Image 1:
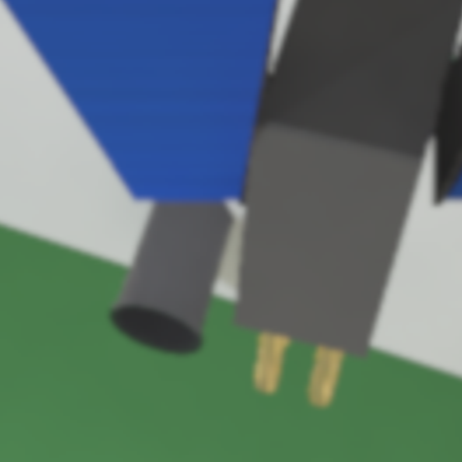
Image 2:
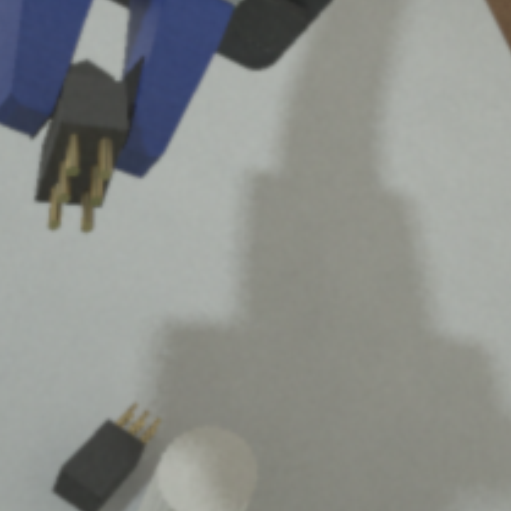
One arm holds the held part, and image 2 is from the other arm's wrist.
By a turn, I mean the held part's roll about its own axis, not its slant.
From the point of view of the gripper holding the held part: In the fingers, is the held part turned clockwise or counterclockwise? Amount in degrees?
clockwise, 16°
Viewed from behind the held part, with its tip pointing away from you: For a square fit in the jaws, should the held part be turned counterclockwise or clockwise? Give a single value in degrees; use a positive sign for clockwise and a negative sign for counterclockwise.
-16
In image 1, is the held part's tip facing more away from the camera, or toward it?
away
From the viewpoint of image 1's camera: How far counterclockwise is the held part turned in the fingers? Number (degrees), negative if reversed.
-16
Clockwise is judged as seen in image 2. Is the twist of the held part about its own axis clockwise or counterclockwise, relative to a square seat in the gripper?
counterclockwise
